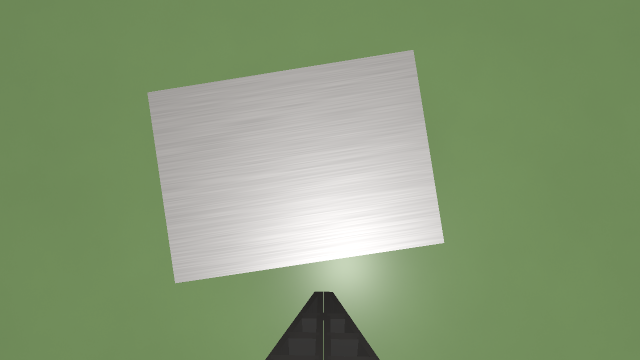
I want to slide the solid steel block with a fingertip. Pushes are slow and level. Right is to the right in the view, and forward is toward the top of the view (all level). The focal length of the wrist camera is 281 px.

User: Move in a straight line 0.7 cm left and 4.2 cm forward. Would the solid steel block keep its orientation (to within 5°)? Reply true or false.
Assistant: true
